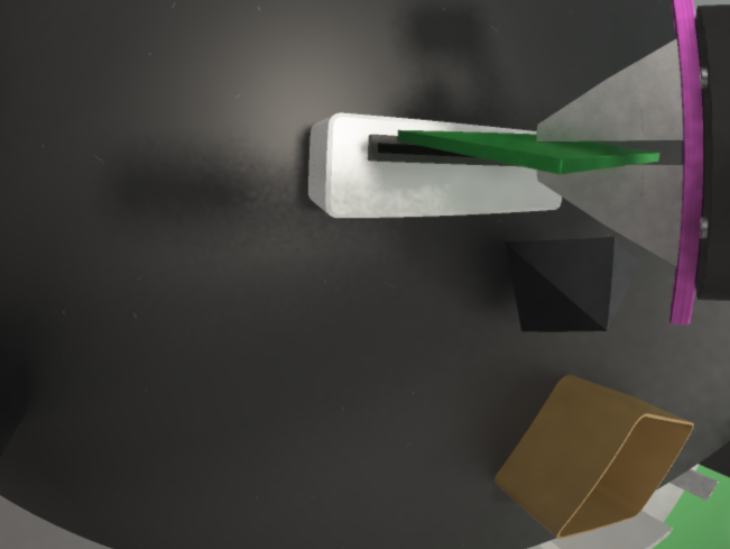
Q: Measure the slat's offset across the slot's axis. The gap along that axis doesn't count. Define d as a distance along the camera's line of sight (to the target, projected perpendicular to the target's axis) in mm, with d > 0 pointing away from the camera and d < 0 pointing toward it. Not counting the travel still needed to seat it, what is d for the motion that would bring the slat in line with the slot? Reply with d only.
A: 4.2

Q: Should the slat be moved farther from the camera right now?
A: Yes

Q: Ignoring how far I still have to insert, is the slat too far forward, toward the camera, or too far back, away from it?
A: It's too far forward.

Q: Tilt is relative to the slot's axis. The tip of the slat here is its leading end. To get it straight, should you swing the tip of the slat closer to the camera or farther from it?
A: farther

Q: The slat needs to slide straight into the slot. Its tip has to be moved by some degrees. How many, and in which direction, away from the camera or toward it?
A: 13.4 degrees, away from the camera.

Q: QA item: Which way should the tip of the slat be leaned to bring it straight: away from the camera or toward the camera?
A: The tip should be leaned 13.4° away from the camera.

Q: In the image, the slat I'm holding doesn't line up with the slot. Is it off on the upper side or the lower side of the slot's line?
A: upper

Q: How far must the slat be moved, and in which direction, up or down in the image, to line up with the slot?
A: 5.7 mm down

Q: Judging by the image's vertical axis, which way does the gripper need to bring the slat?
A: Down

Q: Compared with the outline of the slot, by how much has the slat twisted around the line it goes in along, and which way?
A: Anticlockwise, 2.7°.

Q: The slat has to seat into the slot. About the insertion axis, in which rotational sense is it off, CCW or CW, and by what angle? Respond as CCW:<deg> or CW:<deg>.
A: CCW:2.7

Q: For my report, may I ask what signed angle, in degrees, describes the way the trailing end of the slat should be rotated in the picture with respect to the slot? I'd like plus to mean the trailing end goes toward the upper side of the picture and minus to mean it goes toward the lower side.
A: +8.7°
